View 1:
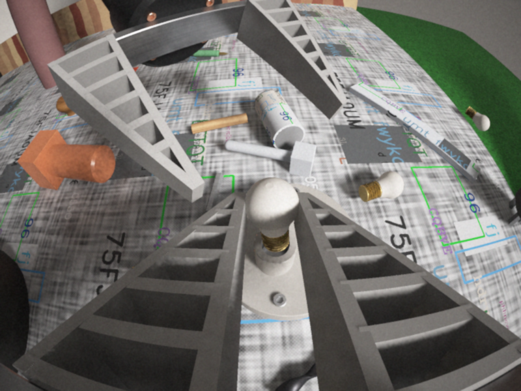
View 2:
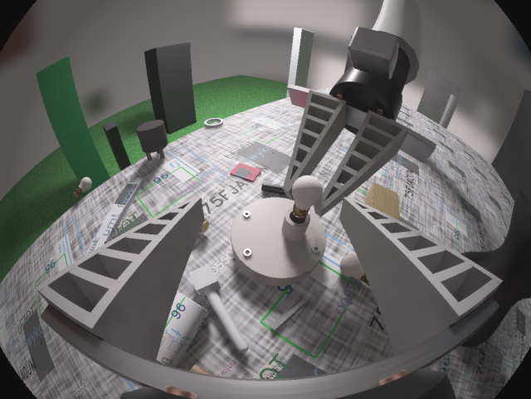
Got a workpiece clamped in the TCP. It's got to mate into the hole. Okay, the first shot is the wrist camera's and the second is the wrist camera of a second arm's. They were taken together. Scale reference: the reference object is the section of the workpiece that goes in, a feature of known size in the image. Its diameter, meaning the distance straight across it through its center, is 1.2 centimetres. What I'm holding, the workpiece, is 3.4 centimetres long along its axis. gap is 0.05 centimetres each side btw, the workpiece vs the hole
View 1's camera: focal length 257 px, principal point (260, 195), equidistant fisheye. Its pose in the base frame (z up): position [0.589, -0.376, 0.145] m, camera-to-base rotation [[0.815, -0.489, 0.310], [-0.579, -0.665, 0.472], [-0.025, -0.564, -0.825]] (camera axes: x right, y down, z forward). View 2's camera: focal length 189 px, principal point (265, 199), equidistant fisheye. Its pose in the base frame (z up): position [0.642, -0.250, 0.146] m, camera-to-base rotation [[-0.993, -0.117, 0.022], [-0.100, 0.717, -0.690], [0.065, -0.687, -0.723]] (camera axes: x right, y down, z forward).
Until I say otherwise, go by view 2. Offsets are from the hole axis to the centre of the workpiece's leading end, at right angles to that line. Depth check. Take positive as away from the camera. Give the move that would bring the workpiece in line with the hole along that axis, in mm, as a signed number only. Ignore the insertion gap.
-1.0
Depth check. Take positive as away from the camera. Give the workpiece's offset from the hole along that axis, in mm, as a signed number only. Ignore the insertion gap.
+1.0
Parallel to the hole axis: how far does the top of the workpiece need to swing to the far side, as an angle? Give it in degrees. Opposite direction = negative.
9
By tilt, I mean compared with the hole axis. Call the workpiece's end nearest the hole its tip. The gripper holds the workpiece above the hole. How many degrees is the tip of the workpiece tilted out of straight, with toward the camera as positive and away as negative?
-9°
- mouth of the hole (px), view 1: (275, 243)
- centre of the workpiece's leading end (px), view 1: (275, 240)
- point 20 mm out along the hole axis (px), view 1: (276, 222)
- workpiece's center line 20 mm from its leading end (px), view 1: (272, 212)
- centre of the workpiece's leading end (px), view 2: (300, 211)
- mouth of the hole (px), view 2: (297, 216)
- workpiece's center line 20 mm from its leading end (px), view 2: (305, 195)
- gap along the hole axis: 5.4 mm
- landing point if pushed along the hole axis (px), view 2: (298, 215)
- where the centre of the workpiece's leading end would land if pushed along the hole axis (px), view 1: (275, 245)
